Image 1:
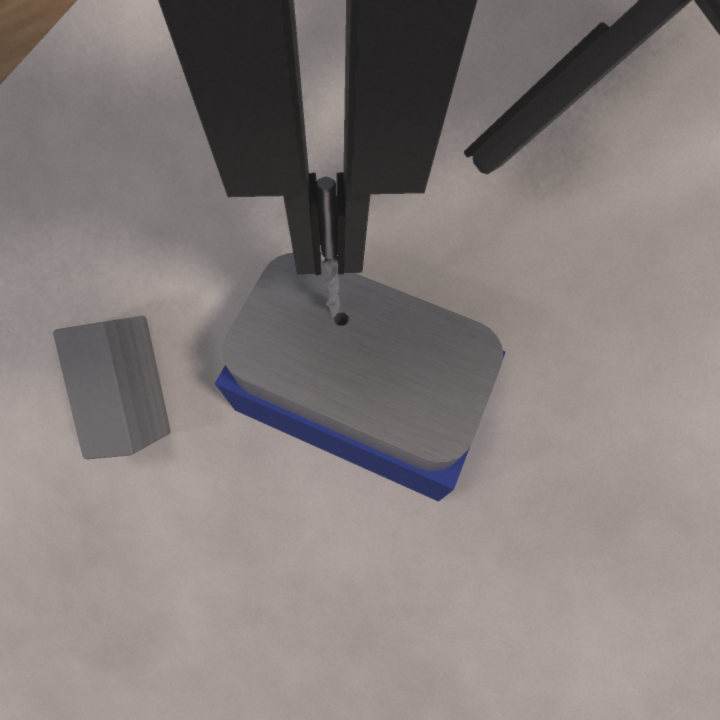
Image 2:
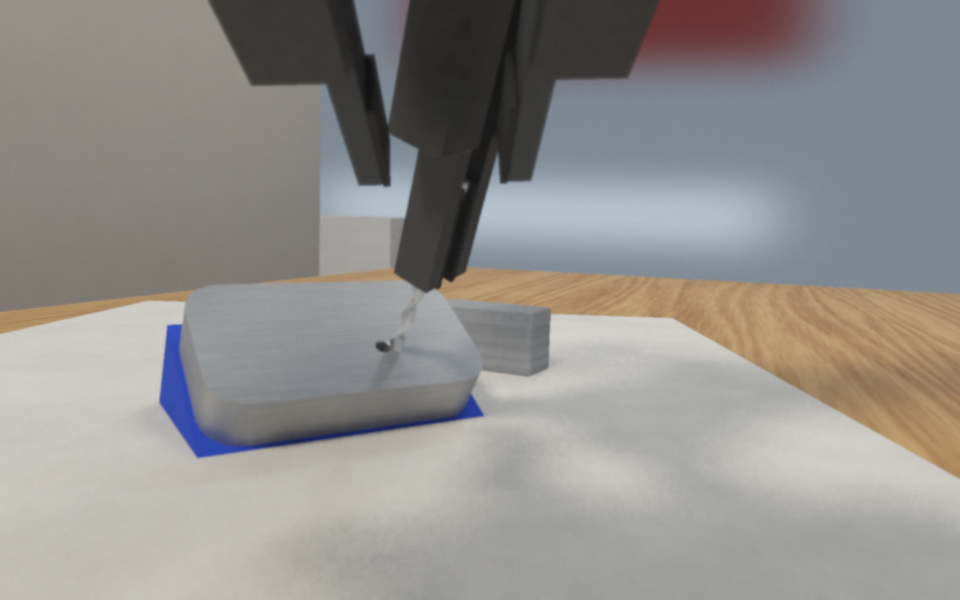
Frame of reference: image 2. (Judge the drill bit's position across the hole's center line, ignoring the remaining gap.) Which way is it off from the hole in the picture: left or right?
Right
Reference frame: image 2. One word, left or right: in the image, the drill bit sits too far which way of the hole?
right
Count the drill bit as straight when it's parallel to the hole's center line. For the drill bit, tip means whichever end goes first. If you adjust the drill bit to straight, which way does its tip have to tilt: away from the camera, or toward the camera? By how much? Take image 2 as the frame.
Toward the camera, 2 degrees
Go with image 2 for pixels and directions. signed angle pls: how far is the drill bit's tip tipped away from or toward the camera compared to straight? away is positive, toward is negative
+2°
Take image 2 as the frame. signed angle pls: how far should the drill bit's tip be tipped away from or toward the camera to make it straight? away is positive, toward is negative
-2°
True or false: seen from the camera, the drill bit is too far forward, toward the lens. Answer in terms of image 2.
False
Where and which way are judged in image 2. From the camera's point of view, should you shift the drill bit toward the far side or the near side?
The near side
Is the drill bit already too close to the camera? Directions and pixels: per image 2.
No
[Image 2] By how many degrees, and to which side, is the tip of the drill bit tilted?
2° to the left
